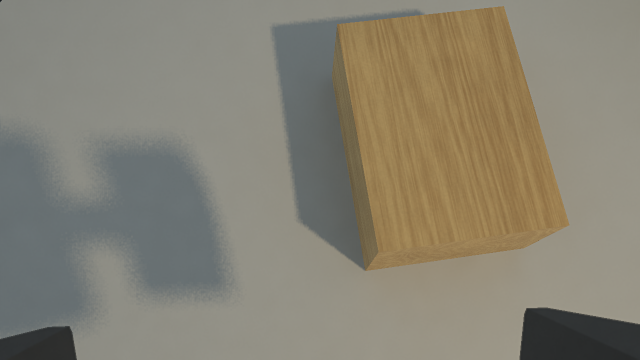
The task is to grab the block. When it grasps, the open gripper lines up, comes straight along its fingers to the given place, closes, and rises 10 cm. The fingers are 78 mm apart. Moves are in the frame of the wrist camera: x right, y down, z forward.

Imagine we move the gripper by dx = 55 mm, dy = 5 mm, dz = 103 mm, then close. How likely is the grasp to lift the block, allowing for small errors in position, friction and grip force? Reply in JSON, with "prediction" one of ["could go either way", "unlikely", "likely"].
{"prediction": "unlikely"}

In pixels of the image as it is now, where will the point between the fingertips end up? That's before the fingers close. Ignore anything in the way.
(460, 273)

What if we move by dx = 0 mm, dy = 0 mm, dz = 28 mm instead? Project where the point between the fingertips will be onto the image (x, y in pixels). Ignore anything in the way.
(306, 309)

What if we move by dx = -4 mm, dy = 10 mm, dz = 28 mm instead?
(289, 354)

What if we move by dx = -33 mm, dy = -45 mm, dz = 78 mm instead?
(209, 132)

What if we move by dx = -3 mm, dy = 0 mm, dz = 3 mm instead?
(288, 342)
